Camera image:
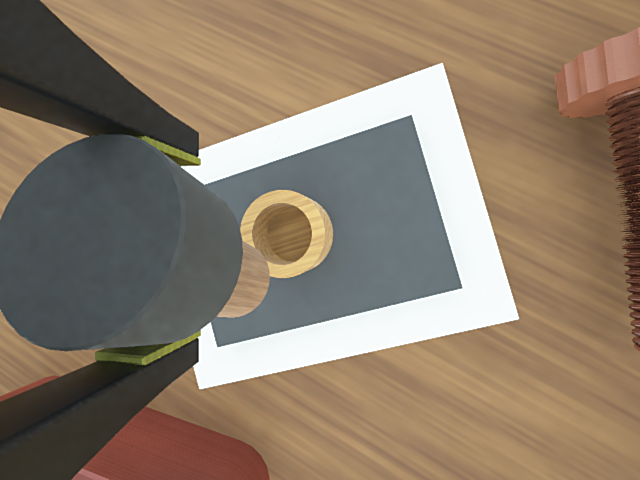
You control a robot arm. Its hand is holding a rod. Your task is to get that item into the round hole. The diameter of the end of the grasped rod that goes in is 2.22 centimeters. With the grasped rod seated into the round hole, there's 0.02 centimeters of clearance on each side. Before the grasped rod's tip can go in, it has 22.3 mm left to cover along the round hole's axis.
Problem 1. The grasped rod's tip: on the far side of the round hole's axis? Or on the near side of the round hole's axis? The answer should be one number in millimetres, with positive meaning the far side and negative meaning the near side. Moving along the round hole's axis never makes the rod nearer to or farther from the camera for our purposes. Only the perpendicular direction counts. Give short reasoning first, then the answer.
Leading end at (237, 280), round hole at (281, 233)
Gap along the axis ≈ 22.3 mm
Pushed straight in, it lands at (262, 272)
Its miss has a component of 24.5 px to the far side
Scale that way ≈ 2.64 px/mm
Offset = 24.5 / 2.64 = 9.3 mm
Answer: +9.3
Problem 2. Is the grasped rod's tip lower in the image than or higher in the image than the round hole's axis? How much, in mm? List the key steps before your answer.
Leading end at (237, 280), round hole at (281, 233)
Gap along the axis ≈ 22.3 mm
Pushed straight in, it lands at (262, 272)
Its miss has a component of 35.1 px toward the bottom of the picture
Scale that way ≈ 2.76 px/mm
Offset = 35.1 / 2.76 = 12.7 mm
Answer: Lower, 12.7 mm
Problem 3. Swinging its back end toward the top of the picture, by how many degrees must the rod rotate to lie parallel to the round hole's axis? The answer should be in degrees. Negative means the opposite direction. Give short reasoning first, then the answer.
Leading end at (237, 280)
50 mm back along its center line: (107, 241)
If it were straight, that would be at (106, 319)
The difference has a component of 77.0 px toward the top of the picture
At about 6.17 px/mm, that's 77.0 / 6.17 = 12.5 mm
Its back end leans asin(12.5 / 50) = 14° that way, so its leading end points toward the bottom of the picture
Answer: -14
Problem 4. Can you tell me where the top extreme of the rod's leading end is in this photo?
(235, 251)
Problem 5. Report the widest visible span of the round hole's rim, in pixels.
62 px
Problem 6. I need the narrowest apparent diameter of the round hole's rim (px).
59 px
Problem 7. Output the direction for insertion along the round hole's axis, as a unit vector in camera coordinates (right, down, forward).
[0.18, -0.01, 0.98]
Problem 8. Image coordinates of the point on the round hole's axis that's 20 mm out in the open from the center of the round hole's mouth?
(262, 233)
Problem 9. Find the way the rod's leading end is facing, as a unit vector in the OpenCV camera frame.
[0.20, 0.24, 0.95]
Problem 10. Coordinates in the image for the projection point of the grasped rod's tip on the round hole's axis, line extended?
(259, 233)
